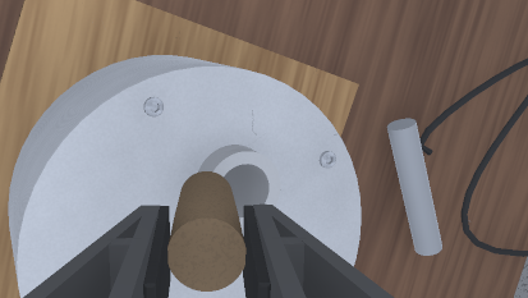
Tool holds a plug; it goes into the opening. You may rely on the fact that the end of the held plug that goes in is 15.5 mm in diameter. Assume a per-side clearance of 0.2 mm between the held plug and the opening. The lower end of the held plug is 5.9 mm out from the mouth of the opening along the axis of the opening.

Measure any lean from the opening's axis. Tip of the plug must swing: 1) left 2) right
1
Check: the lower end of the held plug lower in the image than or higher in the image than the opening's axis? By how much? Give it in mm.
Higher, 2 mm
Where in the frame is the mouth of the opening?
[244, 191]
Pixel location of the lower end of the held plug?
[206, 196]
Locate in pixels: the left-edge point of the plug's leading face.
[180, 196]
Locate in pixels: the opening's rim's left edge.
[218, 194]
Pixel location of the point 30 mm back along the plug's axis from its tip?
[206, 240]
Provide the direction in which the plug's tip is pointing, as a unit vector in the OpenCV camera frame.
[-0.01, -0.23, 0.97]
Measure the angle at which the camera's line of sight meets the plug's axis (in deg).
19°
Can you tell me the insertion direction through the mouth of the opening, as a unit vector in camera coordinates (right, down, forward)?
[-0.36, -0.20, 0.91]
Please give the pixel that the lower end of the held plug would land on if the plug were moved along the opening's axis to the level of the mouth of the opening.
[198, 190]
